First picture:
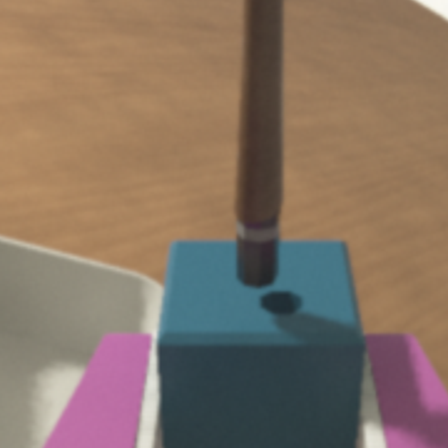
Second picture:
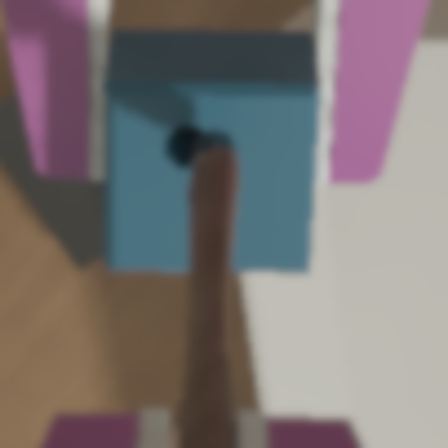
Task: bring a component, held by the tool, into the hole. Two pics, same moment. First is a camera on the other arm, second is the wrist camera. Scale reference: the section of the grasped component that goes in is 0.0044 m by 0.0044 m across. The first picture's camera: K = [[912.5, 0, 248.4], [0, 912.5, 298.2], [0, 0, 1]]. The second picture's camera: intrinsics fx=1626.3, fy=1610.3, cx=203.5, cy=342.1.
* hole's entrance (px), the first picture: (281, 302)
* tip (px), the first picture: (257, 277)
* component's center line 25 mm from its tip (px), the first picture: (262, 64)
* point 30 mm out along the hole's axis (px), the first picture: (286, 52)
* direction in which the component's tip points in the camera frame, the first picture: [-0.02, 0.83, 0.56]
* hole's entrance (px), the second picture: (188, 147)
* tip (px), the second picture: (214, 148)
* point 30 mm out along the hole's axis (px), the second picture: (184, 273)
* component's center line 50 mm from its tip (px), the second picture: (206, 382)
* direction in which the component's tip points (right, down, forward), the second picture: [0.02, -0.48, 0.88]
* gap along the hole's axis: 4.6 mm
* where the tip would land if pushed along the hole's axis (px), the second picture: (214, 131)
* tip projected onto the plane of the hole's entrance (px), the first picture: (256, 311)
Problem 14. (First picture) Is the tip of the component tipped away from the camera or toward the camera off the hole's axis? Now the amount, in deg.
away, 1°
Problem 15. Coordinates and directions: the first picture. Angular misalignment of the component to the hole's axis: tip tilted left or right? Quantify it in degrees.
left, 1°
